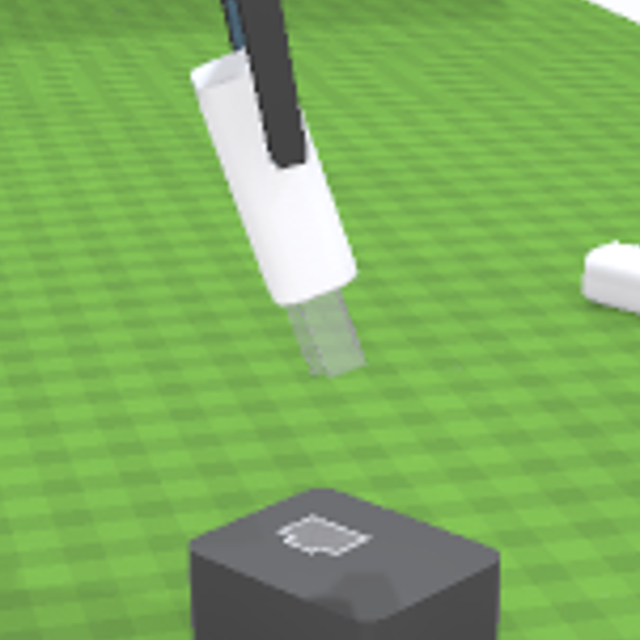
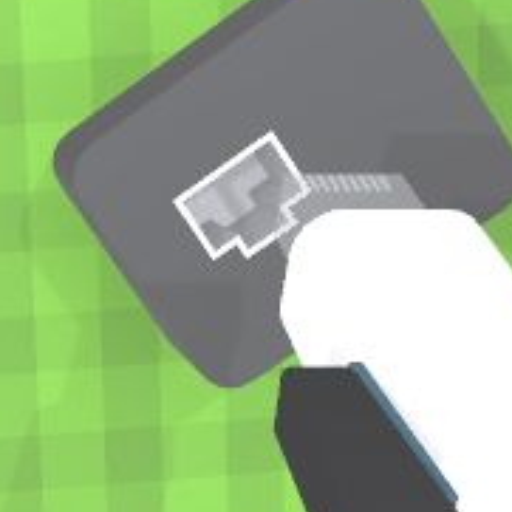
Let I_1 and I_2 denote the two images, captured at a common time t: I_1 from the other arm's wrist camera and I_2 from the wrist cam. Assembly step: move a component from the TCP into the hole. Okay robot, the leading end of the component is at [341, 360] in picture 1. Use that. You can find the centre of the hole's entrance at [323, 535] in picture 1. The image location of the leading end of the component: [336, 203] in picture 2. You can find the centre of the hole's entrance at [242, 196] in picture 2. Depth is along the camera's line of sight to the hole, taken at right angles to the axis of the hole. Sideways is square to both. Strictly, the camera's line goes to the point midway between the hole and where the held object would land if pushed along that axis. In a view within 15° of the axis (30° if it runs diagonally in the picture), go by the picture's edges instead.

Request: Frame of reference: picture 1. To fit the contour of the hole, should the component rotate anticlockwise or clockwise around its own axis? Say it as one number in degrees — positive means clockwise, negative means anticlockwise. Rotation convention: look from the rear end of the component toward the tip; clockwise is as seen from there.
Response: -36
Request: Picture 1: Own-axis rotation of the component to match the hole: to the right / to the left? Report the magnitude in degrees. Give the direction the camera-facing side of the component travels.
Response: right, 36°
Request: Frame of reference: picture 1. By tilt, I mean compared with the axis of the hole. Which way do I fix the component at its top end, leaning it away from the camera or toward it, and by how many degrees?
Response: Away from the camera, 4°
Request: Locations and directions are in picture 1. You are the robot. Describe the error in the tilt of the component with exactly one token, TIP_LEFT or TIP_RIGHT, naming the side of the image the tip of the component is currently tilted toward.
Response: TIP_RIGHT
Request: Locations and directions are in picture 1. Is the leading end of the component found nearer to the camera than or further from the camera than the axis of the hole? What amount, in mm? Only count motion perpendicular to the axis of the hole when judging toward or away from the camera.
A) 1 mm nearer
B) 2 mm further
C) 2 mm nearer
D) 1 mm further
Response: A
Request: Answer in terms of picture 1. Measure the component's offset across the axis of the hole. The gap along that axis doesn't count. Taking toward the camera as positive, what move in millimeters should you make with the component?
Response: -1 mm
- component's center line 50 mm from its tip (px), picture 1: [241, 82]
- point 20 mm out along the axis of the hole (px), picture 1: [323, 426]
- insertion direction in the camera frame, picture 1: [-0.07, 0.90, 0.43]
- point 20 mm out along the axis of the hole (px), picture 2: [288, 217]
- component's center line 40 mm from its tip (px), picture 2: [468, 425]
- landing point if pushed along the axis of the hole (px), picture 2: [254, 171]
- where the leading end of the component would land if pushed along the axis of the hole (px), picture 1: [342, 536]
